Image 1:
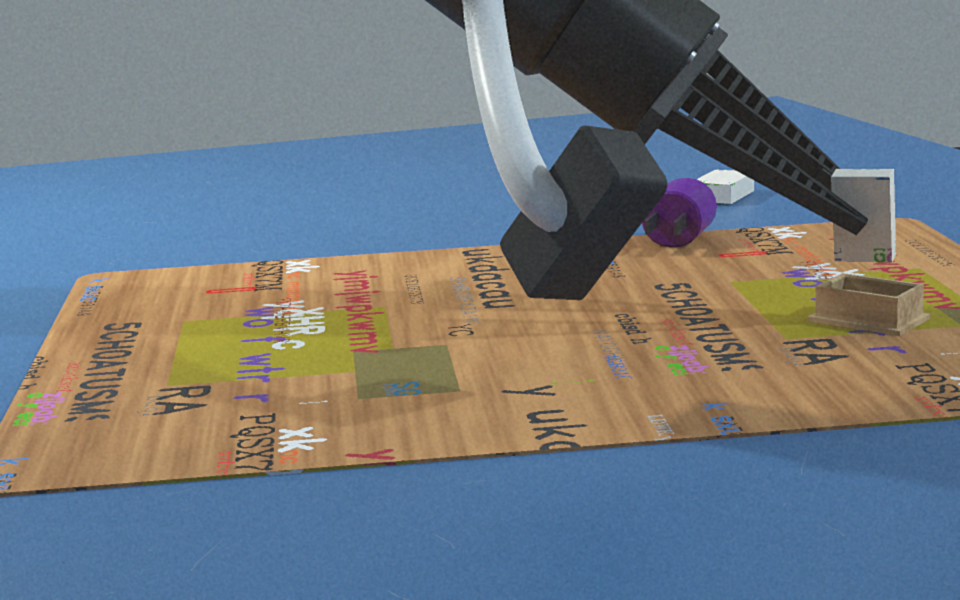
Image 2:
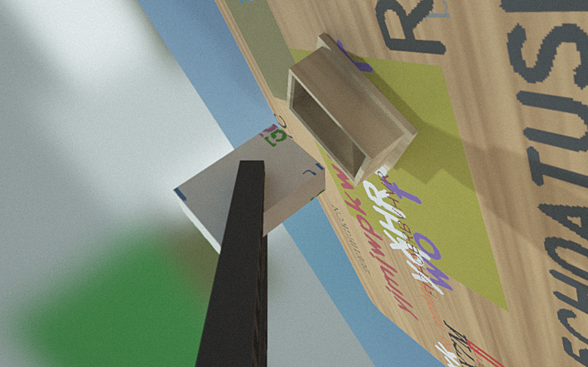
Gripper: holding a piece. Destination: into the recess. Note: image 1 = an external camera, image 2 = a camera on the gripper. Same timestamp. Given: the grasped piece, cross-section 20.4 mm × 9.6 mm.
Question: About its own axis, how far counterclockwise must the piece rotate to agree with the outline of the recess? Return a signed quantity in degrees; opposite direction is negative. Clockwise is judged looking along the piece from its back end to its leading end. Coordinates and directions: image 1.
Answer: -17

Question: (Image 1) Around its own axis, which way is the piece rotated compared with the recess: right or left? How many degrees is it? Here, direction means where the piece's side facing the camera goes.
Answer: right, 17°

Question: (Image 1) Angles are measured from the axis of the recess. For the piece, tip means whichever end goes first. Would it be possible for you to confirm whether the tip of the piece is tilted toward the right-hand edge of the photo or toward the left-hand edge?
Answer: It is tilted toward the right-hand edge.

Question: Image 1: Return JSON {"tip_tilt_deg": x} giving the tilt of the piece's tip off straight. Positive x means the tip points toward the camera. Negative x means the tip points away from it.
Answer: {"tip_tilt_deg": -5}

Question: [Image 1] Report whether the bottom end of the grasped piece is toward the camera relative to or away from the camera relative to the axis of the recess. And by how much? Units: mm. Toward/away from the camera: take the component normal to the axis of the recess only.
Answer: away, 0.7 mm
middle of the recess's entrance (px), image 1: [869, 285]
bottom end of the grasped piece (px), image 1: [865, 257]
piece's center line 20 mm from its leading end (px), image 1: [863, 204]
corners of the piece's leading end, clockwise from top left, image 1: [839, 252], [896, 253], [892, 262], [834, 261]
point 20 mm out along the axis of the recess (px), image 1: [870, 231]
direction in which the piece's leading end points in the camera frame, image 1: [0.11, 0.93, 0.34]
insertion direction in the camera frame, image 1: [0.05, 0.96, 0.27]
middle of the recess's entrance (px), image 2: [324, 130]
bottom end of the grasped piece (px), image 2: [299, 156]
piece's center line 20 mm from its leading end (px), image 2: [239, 198]
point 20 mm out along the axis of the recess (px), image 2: [266, 173]
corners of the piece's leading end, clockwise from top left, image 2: [274, 123], [325, 167], [325, 189], [277, 146]
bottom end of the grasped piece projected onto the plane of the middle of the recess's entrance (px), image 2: [328, 135]
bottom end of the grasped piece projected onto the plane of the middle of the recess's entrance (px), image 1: [864, 284]
